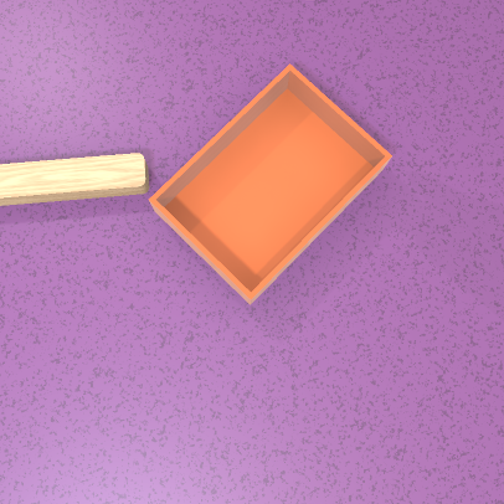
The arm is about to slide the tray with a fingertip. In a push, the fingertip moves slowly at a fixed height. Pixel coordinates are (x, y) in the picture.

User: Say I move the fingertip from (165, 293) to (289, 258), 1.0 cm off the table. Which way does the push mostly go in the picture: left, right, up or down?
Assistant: right

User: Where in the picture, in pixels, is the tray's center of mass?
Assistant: (269, 186)

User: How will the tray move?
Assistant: It slides, and turns counterclockwise by about 30° (seen from above).
